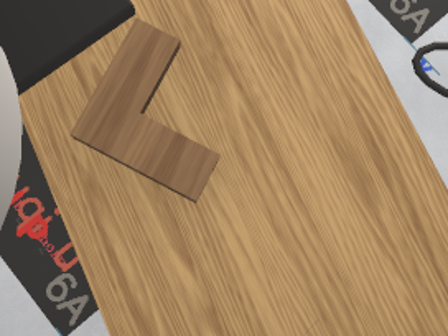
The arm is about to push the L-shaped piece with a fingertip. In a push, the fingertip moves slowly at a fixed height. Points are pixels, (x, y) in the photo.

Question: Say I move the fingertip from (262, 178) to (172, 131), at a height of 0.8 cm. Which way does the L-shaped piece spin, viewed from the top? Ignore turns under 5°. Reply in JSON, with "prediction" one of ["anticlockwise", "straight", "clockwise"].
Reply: {"prediction": "straight"}
